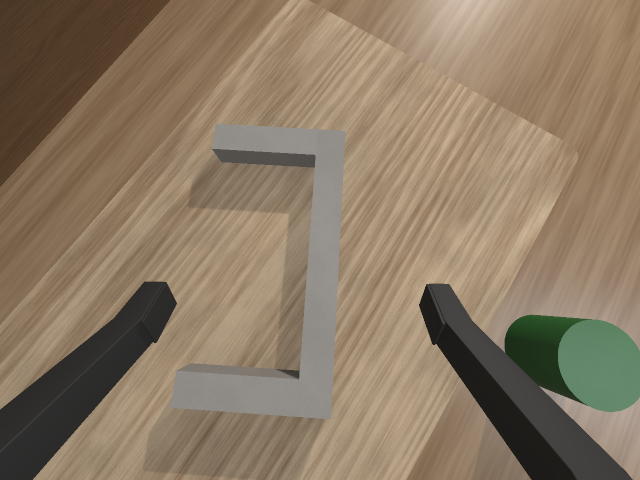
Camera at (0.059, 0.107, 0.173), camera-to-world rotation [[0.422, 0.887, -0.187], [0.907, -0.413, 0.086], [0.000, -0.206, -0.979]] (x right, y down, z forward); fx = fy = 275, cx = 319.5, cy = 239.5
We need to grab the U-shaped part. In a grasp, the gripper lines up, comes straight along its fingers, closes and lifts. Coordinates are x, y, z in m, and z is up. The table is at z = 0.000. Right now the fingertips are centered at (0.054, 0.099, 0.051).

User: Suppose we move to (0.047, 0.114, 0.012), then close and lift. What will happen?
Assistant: It's held firmly, and lifts cleanly.
